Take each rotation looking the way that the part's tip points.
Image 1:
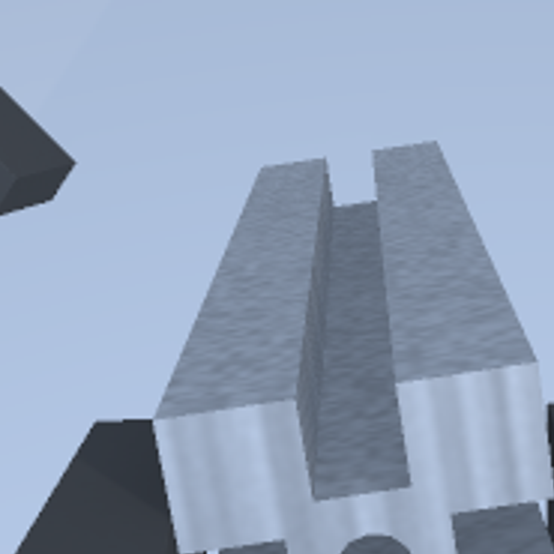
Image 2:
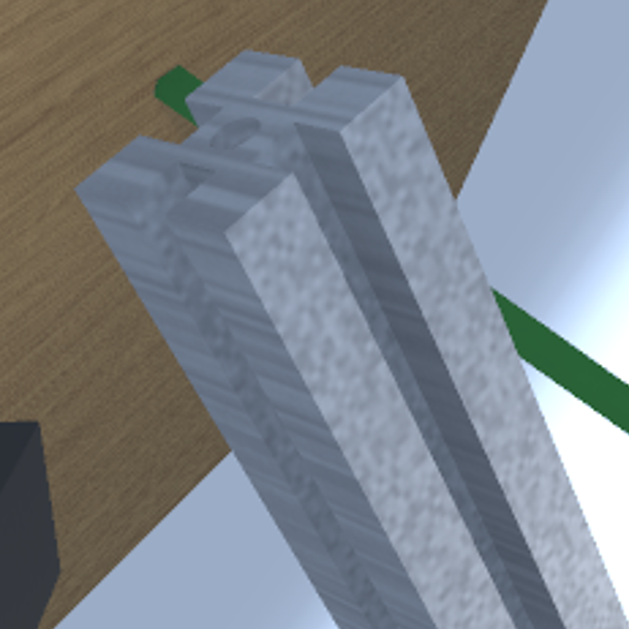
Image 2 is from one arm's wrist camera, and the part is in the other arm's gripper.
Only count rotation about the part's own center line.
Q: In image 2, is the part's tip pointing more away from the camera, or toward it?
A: toward

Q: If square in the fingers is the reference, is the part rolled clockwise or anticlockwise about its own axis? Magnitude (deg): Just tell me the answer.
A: anticlockwise, 7 degrees
